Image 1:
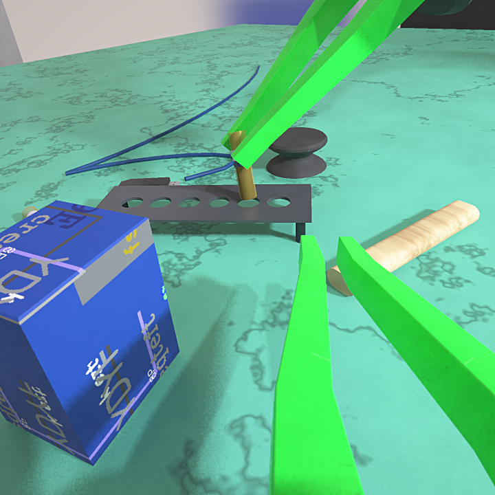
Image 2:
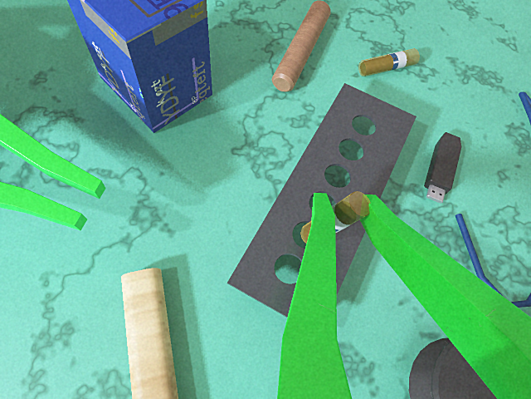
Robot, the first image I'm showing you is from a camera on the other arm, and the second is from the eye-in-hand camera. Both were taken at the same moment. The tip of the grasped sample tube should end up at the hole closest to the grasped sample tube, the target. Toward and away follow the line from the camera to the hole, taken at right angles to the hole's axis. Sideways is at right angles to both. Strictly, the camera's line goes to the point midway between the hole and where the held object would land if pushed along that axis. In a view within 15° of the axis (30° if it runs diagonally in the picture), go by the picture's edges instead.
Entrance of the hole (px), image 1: [248, 201]
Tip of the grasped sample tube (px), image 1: [248, 198]
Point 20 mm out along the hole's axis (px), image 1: [245, 167]
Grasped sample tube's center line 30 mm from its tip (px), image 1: [238, 142]
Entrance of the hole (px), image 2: [307, 234]
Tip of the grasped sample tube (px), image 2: [309, 235]
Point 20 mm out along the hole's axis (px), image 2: [316, 216]
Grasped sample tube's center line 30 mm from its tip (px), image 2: [351, 209]
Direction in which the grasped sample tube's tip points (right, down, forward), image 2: [-0.40, 0.39, 0.83]
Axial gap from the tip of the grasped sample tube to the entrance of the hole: 1.5 mm
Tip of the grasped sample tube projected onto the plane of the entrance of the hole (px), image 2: [308, 236]
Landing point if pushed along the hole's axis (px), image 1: [248, 200]

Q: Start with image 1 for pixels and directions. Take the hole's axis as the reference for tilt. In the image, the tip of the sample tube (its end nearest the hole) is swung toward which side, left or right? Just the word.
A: right

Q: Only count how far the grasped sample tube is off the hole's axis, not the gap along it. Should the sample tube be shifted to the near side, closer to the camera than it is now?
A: Yes

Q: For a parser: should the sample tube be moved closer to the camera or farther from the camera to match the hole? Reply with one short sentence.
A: It should be moved closer to the camera.

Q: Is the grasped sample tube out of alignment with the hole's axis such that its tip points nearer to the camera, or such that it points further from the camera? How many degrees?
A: Nearer, 18°

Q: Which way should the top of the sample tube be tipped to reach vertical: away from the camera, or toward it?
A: toward

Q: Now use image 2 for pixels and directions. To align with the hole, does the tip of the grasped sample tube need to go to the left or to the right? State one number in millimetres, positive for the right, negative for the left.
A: -1.0
